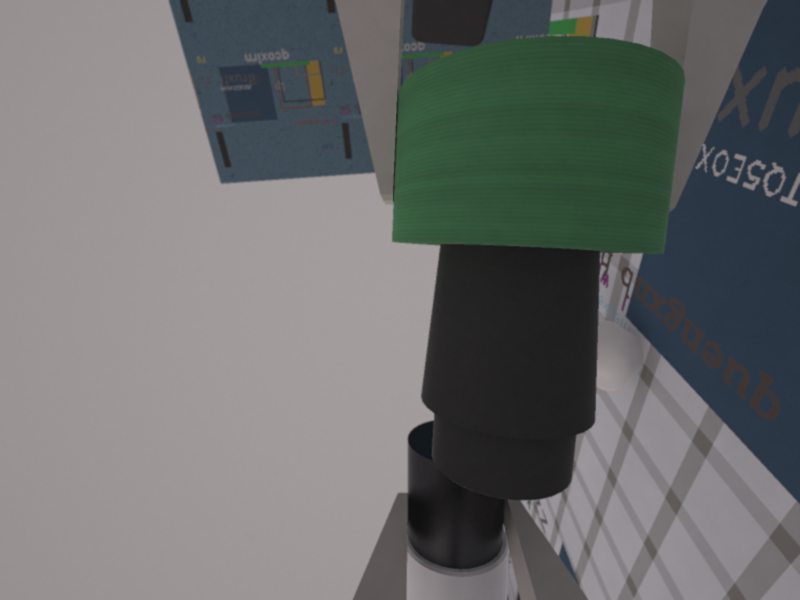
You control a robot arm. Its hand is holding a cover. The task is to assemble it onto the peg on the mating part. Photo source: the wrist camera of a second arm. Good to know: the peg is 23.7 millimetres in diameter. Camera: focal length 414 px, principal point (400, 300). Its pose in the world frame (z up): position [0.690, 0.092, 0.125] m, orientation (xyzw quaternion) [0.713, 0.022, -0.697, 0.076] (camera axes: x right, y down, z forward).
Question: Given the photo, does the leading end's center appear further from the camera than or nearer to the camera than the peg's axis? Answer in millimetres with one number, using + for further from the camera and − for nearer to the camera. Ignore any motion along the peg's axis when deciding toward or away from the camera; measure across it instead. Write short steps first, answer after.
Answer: Leading end at (499, 460), peg at (456, 439)
Gap along the axis ≈ 1.7 mm
Pushed straight on, it lands at (498, 468)
Its miss has a component of 25.1 px nearer to the camera
Scale that way ≈ 2.17 px/mm
Offset = 25.1 / 2.17 = 11.6 mm
=> -11.6
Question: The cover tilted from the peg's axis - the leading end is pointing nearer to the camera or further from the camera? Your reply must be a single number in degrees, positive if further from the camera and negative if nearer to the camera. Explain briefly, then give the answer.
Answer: Leading end at (499, 460)
50 mm back along its center line: (518, 220)
If it were straight, that would be at (507, 219)
The difference has a component of 0.6 px further from the camera
At about 0.47 px/mm, that's 0.6 / 0.47 = 1.3 mm
Its rear end leans asin(1.3 / 50) = 1° that way, so its leading end points nearer to the camera
=> -1
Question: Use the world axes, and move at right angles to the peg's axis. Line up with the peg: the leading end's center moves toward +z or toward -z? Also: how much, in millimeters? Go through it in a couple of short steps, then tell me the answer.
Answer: Move to the right ≈ -9.7 mm, along [0.22, -0.07, -0.97]
Move further from the camera ≈ 11.6 mm, along [-0.98, -0.02, -0.22]
z: -9.7 × -0.97 + 11.6 × -0.22 = 6.9 mm
=> +z, 6.9 mm
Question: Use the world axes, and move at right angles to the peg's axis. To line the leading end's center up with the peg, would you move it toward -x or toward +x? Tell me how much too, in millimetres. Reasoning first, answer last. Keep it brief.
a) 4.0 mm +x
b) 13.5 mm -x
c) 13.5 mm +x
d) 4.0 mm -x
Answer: Move to the right ≈ -9.7 mm, along [0.22, -0.07, -0.97]
Move further from the camera ≈ 11.6 mm, along [-0.98, -0.02, -0.22]
x: -9.7 × 0.22 + 11.6 × -0.98 = -13.5 mm
=> b
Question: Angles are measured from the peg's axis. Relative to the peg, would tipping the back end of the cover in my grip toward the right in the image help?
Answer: No
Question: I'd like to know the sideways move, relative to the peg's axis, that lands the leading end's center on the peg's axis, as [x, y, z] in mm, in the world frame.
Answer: [-13.4, 0.5, 6.9]
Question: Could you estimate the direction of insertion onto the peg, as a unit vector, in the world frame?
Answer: [0.00, -1.00, 0.07]
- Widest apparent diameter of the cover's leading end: 142 px
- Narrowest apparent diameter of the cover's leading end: 65 px
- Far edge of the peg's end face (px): (458, 419)
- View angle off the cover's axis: 63 degrees
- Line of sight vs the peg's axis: 64 degrees
